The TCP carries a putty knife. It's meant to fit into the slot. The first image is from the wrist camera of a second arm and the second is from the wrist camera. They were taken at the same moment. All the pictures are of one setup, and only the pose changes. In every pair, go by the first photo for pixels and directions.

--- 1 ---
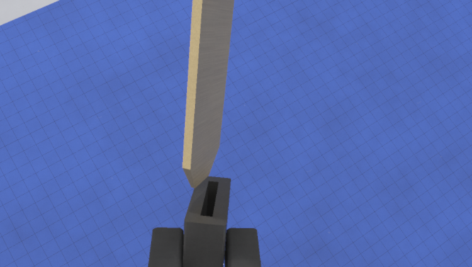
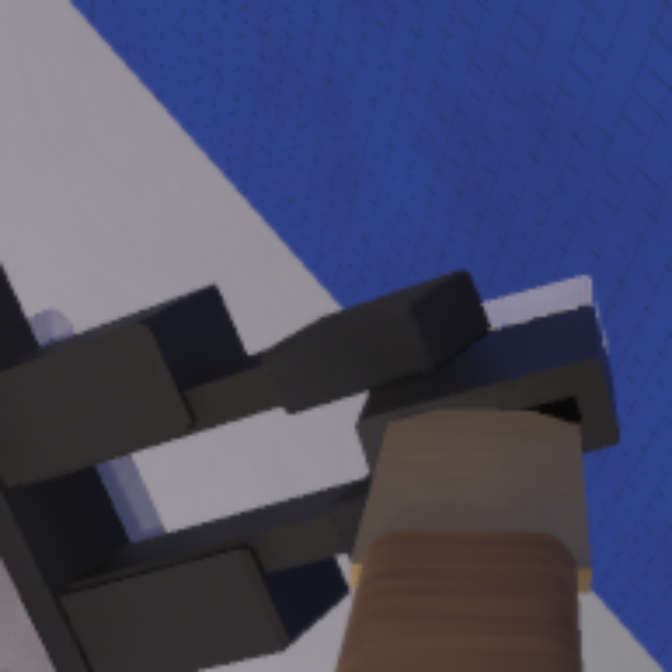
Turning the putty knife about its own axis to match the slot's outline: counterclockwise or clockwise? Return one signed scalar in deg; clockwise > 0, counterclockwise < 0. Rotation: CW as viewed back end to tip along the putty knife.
-16.4
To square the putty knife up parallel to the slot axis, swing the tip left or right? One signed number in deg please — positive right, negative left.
1.7
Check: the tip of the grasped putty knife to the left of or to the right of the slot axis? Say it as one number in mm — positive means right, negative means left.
-3.3
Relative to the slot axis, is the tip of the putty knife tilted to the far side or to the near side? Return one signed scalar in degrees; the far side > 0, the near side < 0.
0.1
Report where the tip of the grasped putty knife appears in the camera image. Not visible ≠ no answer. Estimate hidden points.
[200, 181]
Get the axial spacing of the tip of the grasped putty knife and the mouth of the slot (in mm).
4.6 mm

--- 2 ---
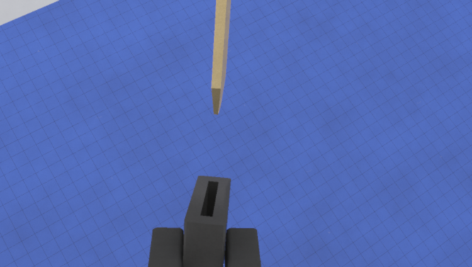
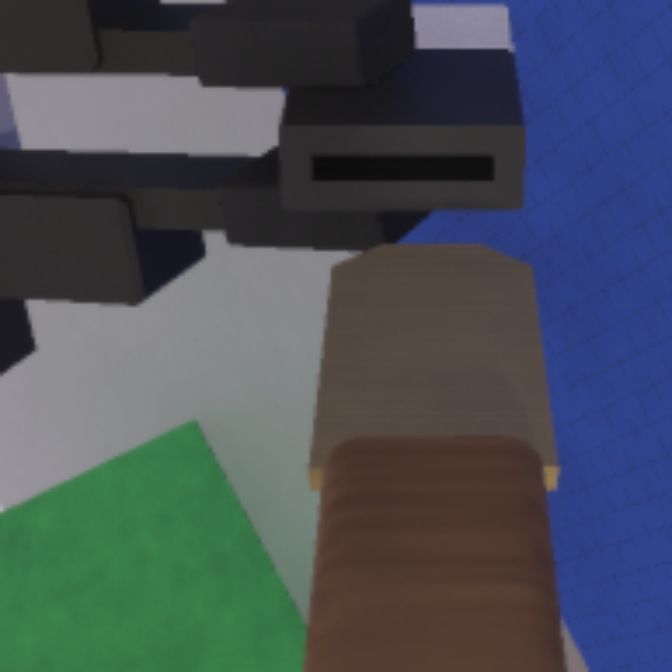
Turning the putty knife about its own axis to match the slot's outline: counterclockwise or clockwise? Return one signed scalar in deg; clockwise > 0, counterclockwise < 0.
0.0
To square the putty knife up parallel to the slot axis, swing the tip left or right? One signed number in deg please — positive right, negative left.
0.0
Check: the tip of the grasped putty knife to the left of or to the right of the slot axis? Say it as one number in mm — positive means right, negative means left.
0.4
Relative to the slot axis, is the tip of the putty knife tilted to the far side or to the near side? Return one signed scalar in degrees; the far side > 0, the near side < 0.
0.0
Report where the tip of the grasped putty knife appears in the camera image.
[217, 109]
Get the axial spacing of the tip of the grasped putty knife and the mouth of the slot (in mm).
25.9 mm

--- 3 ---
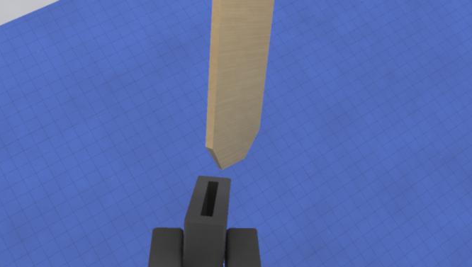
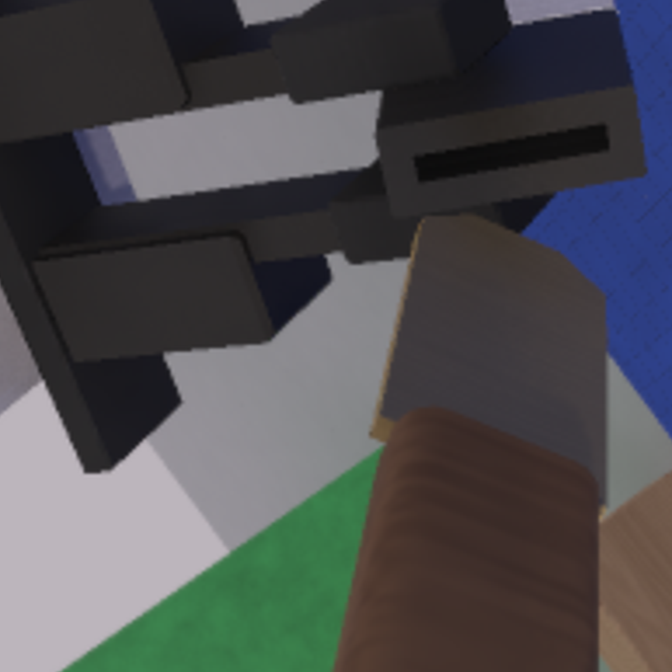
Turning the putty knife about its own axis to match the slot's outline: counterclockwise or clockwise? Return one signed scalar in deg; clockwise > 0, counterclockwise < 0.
-33.8
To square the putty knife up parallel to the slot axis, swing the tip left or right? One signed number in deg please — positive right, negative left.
-0.2
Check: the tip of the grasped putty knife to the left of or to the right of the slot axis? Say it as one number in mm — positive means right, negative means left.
5.7
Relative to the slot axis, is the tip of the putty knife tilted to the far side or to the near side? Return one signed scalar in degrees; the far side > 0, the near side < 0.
3.2
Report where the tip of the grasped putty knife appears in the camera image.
[232, 163]
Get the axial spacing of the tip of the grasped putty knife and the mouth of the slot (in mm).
11.8 mm
